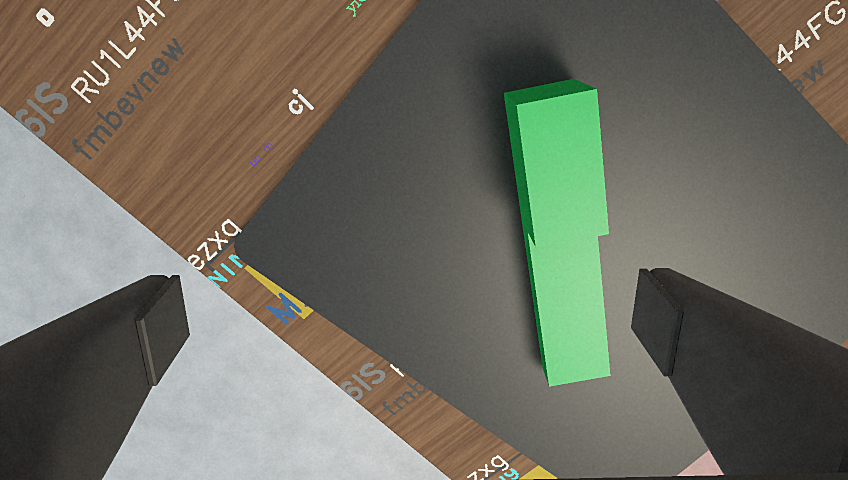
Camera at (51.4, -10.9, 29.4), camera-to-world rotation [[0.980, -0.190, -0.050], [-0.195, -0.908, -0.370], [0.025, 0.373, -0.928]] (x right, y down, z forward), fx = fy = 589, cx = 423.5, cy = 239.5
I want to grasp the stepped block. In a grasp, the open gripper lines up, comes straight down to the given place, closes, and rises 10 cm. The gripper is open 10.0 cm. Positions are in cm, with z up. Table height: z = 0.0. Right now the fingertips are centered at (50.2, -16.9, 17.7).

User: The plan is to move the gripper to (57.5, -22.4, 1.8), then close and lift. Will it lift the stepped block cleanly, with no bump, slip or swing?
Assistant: Yes
